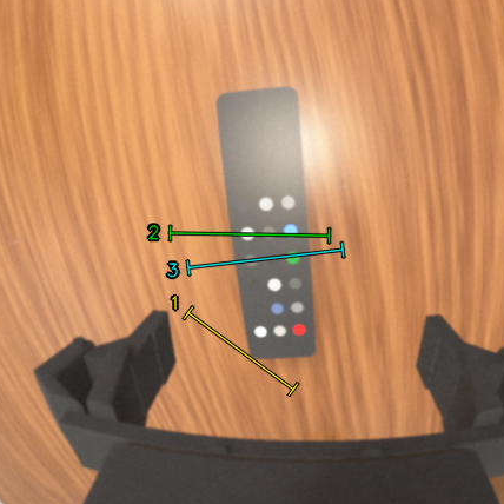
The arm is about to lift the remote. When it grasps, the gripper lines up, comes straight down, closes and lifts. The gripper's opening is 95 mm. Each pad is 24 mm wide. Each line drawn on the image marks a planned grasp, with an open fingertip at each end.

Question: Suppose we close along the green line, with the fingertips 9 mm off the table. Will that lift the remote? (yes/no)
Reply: yes
